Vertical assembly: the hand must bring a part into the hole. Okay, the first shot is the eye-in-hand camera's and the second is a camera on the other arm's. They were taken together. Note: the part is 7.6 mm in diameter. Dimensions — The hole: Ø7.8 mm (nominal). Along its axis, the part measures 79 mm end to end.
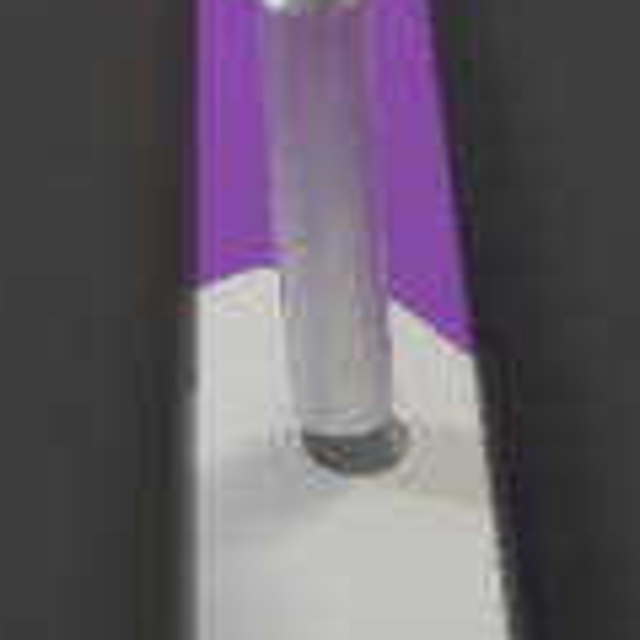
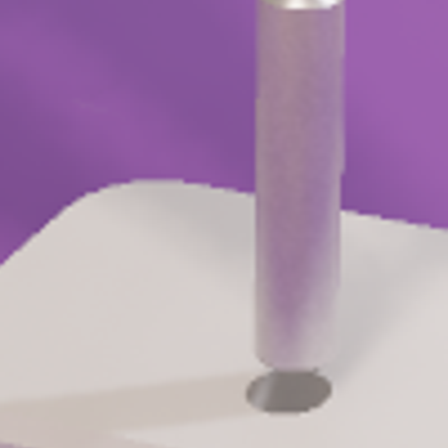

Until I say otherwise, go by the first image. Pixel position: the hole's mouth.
(355, 438)
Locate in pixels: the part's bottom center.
(342, 409)
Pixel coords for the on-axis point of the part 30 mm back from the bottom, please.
(317, 47)
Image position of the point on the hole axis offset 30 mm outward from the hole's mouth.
(359, 80)
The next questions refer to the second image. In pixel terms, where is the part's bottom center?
(295, 357)
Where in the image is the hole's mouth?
(288, 391)
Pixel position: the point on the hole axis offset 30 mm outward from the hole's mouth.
(274, 84)
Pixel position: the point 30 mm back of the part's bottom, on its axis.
(300, 44)
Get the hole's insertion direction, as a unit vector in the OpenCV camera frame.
[0.03, 0.96, 0.29]
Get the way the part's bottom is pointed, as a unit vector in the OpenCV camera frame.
[-0.03, 0.97, 0.26]
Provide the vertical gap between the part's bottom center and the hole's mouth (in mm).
3 mm
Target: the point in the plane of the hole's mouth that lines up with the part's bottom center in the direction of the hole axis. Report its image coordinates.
(297, 386)
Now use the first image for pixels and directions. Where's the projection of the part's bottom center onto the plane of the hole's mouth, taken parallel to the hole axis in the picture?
(341, 442)
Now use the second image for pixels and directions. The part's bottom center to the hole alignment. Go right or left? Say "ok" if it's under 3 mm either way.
ok
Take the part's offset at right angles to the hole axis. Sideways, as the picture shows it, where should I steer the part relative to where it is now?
Further left
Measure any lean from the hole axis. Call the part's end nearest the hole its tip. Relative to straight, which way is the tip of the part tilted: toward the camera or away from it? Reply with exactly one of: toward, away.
toward
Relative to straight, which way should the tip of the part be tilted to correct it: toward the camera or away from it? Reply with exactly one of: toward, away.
away
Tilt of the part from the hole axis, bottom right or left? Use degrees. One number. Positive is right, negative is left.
-3
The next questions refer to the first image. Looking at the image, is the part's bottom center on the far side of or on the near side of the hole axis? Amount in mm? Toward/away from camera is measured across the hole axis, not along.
0 mm
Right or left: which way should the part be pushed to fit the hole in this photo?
It should be pushed to the right.
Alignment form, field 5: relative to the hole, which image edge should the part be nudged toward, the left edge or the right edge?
Right edge
